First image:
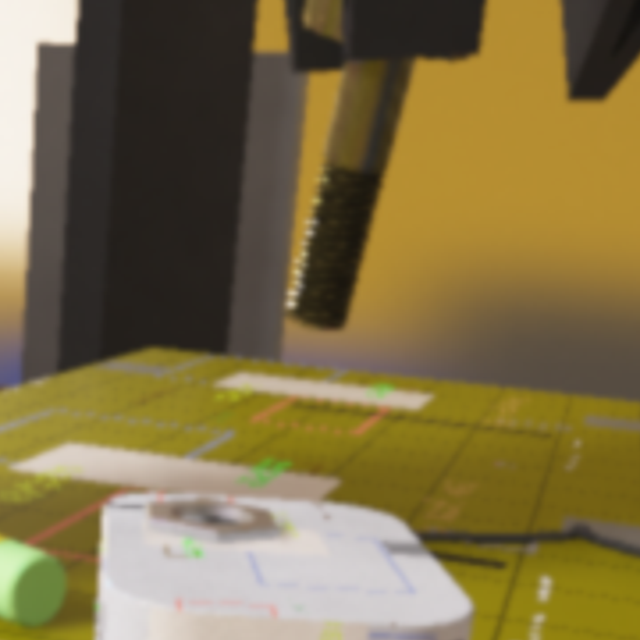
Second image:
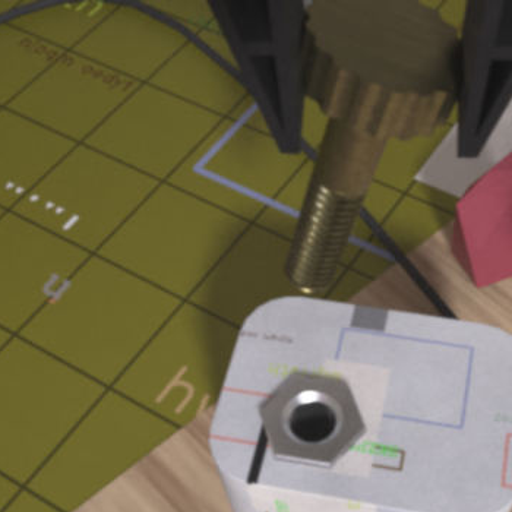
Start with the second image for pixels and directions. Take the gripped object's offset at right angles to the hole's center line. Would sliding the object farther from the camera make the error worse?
Yes

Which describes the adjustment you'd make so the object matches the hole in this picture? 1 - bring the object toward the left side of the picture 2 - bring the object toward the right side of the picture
1

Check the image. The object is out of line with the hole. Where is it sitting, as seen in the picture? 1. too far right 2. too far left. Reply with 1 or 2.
1

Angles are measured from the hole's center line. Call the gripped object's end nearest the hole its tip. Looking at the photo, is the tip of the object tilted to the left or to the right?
To the left.

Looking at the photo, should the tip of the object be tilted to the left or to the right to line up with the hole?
To the right.
